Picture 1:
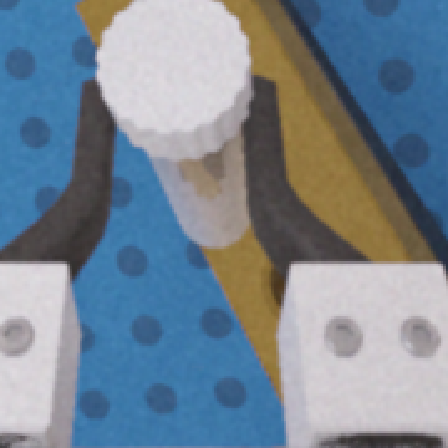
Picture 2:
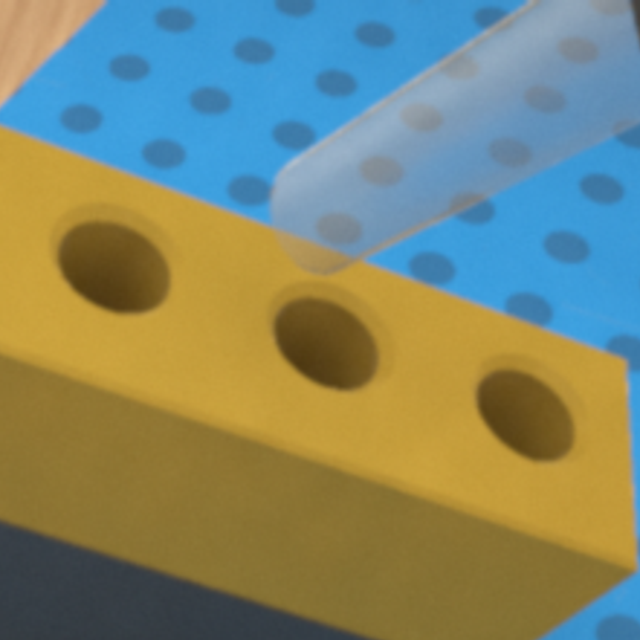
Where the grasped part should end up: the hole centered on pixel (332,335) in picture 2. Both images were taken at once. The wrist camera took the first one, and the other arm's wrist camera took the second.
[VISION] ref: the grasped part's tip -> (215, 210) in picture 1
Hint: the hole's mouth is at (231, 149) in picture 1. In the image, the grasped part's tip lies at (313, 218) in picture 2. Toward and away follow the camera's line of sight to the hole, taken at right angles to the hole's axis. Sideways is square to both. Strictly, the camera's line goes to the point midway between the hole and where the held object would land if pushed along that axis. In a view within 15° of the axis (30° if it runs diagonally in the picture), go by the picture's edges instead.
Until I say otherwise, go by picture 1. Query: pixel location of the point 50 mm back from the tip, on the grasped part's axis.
(194, 139)
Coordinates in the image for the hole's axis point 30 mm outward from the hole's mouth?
(194, 164)
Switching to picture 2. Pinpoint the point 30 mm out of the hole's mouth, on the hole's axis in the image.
(444, 178)
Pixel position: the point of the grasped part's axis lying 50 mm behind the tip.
(612, 45)
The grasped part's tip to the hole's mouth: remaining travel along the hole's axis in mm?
13 mm
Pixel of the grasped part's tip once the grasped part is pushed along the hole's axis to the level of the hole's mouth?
(275, 281)
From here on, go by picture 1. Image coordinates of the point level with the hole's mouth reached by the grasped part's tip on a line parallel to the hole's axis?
(229, 201)
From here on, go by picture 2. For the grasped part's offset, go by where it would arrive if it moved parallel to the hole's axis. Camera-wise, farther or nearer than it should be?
Farther
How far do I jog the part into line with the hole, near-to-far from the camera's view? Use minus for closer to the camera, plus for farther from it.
-3 mm
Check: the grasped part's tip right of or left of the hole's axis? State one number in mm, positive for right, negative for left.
-12
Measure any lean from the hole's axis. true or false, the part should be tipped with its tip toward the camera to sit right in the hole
true
